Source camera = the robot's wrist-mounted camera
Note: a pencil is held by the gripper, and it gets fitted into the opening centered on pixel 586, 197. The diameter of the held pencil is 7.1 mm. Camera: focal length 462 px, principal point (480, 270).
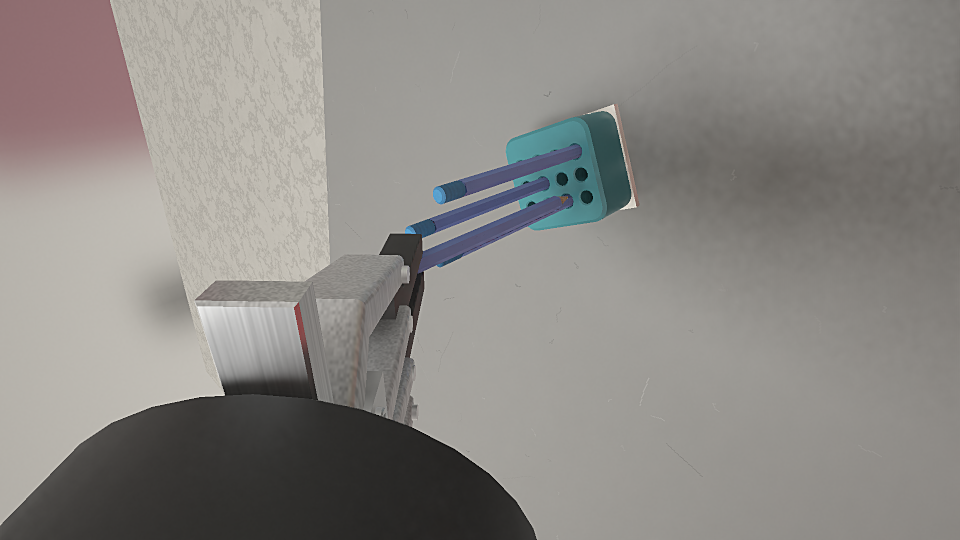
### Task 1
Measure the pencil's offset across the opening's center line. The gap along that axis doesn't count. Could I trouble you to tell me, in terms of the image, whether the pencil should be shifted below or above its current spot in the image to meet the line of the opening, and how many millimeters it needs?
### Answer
Below, 4.1 mm
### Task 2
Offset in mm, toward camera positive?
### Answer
-1.8 mm
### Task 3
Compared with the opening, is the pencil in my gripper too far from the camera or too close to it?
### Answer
It's too far from the camera.
